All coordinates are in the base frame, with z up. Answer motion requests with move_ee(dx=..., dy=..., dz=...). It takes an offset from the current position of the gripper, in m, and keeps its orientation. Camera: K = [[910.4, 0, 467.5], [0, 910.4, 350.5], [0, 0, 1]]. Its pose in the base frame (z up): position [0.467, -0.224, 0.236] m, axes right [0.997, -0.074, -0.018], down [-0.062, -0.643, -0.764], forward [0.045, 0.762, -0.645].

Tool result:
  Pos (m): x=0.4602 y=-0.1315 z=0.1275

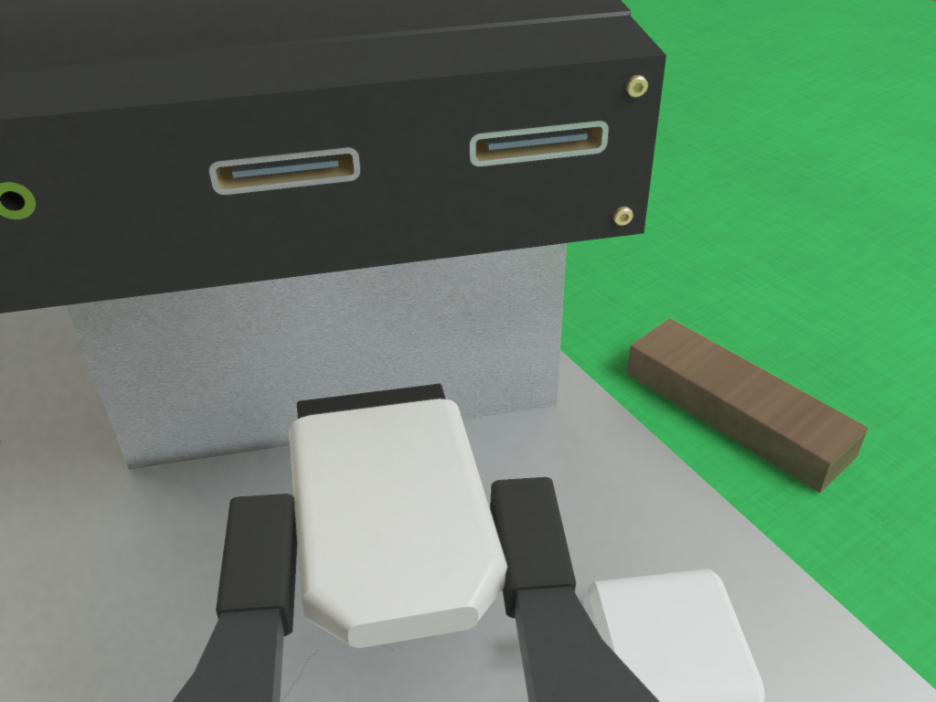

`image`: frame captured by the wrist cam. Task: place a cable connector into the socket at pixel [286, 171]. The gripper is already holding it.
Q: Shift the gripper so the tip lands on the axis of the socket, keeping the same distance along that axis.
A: move_ee(dx=-0.0095, dy=-0.0011, dz=0.0226)
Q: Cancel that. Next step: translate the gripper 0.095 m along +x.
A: move_ee(dx=0.0950, dy=0.0000, dz=0.0000)
